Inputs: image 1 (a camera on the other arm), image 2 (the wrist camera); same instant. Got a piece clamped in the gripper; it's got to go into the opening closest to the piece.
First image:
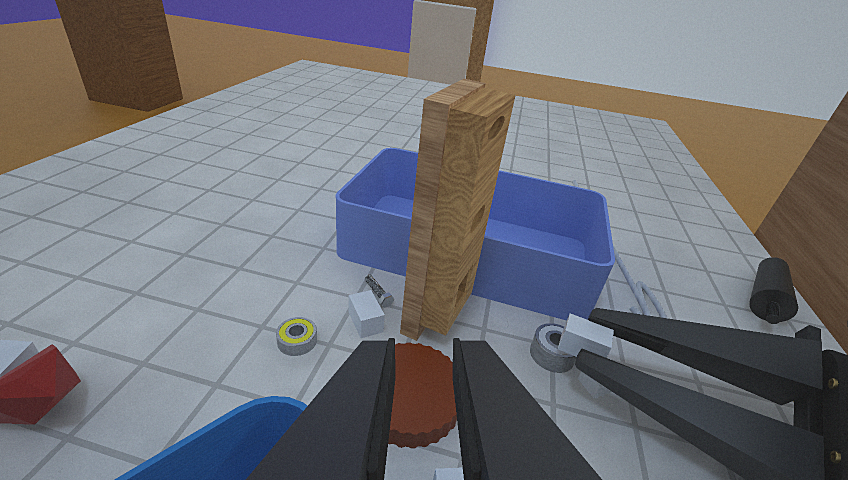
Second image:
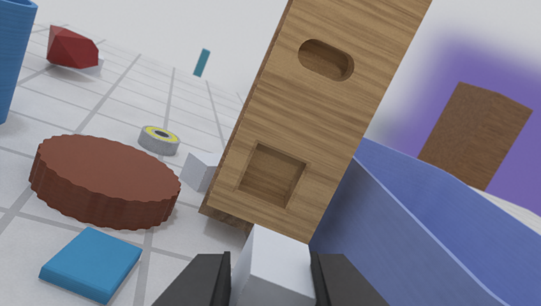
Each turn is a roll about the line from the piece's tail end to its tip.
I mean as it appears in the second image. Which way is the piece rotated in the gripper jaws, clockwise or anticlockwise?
Clockwise
